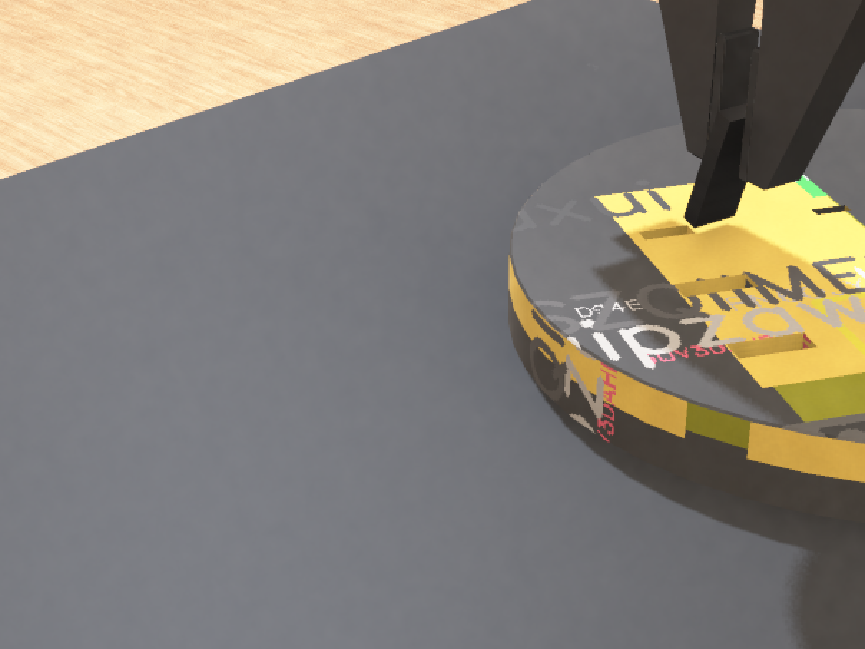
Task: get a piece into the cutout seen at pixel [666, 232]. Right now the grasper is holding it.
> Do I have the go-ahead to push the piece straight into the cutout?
No. Swing the piece's tail end 11° left and 13° away from the camera, pivoting on its tip. Turn it 17° clockwise, as seen from its tail end. Move the piece 8.1 mm left and 3.0 mm toward the camera. Then guide it straight in.
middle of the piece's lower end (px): [709, 216]
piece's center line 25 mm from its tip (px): [744, 113]
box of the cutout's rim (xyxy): [638, 225, 695, 239]
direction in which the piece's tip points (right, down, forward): [-0.09, 0.68, 0.73]
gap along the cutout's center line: 2.5 mm
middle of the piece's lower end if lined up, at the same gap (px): [667, 221]
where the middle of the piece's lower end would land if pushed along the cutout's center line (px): [708, 228]
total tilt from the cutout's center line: 17°
